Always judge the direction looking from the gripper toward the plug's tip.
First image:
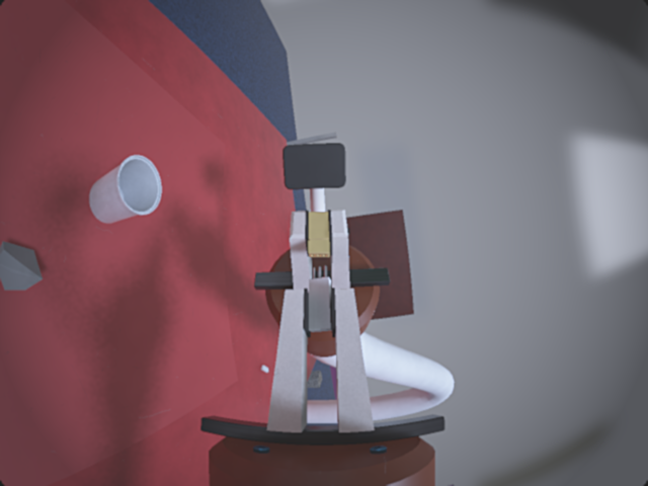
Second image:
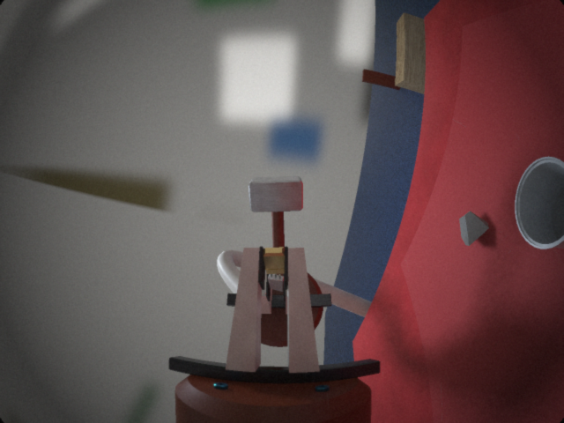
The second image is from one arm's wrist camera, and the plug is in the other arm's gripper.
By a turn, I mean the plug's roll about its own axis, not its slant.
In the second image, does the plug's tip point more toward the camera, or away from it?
toward

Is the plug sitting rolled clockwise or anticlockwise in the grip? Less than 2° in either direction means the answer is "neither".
anticlockwise
